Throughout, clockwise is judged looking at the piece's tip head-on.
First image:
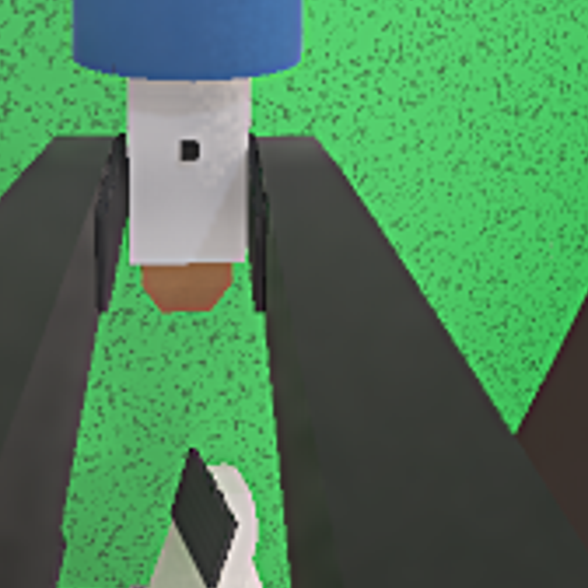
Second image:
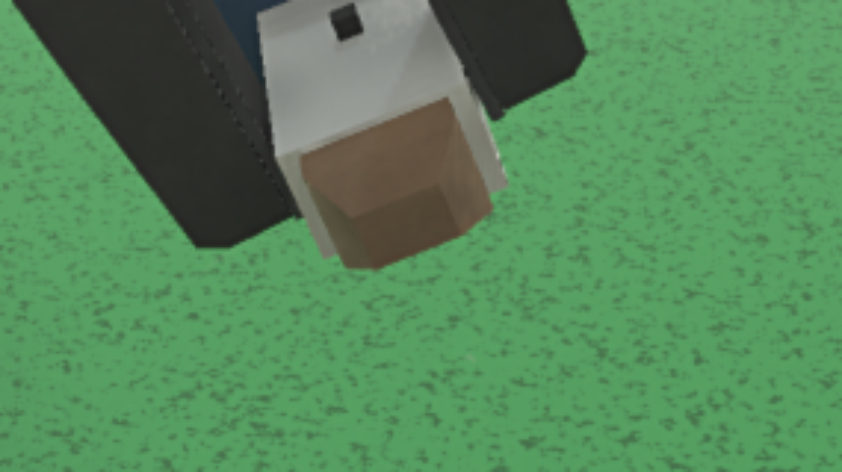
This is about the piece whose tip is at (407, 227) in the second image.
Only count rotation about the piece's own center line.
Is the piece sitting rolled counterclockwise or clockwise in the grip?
clockwise

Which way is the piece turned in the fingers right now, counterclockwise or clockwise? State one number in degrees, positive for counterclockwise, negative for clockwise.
-5
